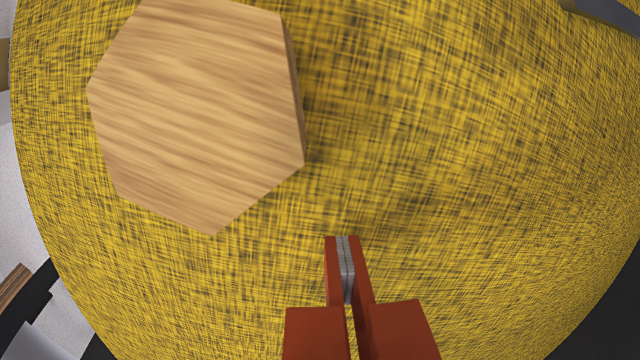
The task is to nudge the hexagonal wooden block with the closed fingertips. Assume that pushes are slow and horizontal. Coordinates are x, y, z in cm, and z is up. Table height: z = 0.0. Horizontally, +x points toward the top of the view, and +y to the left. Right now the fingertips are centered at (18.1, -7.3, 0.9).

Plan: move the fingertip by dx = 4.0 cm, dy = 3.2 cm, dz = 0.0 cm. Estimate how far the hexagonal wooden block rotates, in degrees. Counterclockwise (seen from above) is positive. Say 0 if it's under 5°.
0

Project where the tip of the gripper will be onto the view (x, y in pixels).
(240, 150)

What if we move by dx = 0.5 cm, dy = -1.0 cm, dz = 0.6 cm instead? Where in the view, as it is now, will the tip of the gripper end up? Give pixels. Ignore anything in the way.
(370, 250)
